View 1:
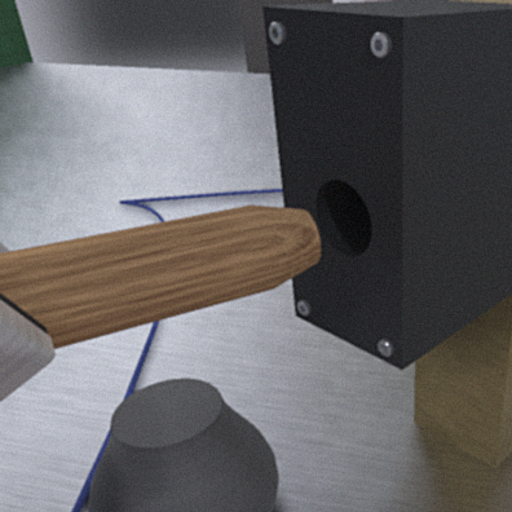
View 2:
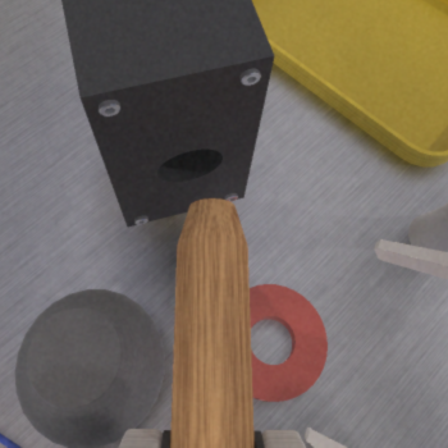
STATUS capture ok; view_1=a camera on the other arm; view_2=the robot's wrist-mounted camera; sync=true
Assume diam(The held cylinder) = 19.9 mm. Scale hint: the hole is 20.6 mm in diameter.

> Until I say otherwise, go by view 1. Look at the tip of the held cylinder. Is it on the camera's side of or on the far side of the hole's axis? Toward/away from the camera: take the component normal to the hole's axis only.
Camera's side

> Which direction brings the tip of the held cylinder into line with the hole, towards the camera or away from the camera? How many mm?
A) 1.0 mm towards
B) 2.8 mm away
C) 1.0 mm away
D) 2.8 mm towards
B

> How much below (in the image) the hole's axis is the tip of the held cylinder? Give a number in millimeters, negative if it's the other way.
0.9

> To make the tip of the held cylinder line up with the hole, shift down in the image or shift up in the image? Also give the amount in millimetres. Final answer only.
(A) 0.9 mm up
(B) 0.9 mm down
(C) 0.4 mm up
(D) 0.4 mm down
A

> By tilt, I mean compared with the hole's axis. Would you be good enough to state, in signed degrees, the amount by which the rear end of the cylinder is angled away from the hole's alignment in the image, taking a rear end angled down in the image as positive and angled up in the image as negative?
-7.8°

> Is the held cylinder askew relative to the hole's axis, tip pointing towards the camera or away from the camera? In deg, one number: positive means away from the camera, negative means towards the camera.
-13.6

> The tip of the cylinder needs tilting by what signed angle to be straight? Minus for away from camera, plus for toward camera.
-13.6°

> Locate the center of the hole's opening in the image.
(343, 218)

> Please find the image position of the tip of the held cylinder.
(308, 236)

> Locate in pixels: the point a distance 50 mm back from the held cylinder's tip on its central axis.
(78, 290)

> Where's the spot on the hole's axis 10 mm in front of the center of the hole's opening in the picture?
(314, 230)

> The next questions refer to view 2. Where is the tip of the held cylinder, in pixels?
(212, 207)

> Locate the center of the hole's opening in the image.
(190, 166)

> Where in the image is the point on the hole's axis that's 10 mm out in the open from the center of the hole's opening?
(198, 196)

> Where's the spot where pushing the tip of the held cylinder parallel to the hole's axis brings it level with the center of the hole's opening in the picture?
(199, 163)

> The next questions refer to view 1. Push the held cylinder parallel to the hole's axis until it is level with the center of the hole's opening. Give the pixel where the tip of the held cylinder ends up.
(350, 219)

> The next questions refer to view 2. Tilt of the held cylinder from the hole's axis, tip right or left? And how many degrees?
Right, 15.5°

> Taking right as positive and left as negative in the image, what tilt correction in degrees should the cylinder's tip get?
-15.5°
